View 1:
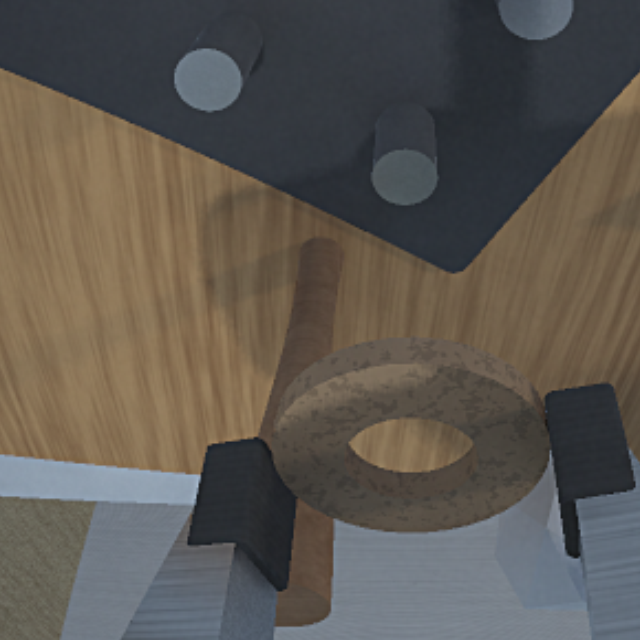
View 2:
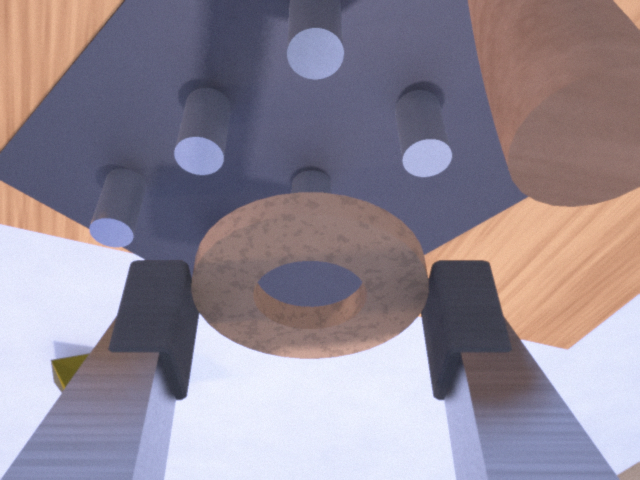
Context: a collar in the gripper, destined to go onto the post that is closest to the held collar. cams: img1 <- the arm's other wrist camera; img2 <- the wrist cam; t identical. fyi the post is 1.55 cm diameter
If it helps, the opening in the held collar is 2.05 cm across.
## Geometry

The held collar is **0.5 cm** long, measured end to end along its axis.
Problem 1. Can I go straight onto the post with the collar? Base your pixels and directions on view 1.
Yes. It's lined up and straight, so push it straight on.
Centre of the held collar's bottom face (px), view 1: (411,434)
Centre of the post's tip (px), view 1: (404,177)
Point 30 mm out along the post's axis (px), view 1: (403,253)
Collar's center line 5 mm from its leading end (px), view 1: (411,459)
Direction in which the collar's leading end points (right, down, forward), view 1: [0.00, -0.75, 0.67]
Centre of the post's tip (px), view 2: (315,54)
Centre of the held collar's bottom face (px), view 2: (310,274)
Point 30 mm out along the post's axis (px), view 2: (316,121)
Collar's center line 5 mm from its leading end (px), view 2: (310,296)
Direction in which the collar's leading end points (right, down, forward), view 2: [0.00, -0.75, 0.67]
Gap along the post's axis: 77 mm
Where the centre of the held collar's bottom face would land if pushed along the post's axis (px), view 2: (310,53)
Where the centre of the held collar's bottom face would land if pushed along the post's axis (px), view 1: (411,177)
